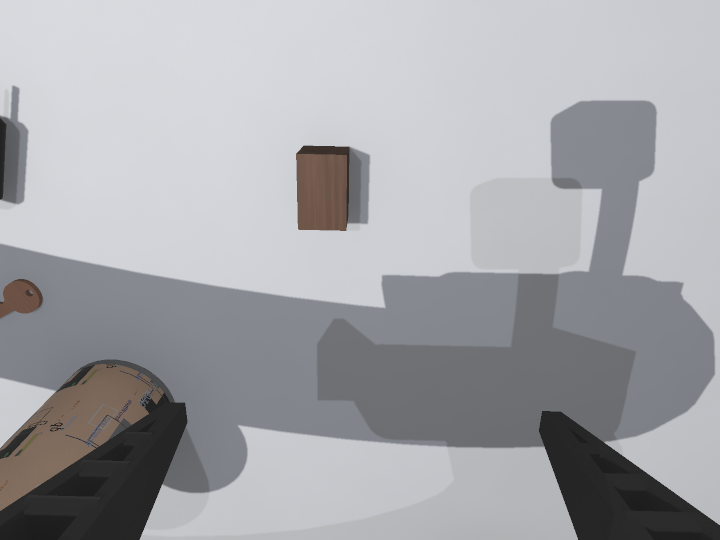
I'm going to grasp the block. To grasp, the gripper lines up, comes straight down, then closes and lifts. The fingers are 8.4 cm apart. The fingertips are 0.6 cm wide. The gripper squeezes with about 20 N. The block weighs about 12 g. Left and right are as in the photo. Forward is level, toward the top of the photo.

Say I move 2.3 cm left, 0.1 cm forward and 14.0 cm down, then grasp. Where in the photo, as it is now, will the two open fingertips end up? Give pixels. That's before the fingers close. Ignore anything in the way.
(235, 235) and (405, 239)

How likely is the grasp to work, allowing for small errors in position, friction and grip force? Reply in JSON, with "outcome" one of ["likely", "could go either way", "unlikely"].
{"outcome": "unlikely"}

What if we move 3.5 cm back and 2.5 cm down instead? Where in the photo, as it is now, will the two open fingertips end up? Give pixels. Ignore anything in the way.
(227, 457) and (500, 464)
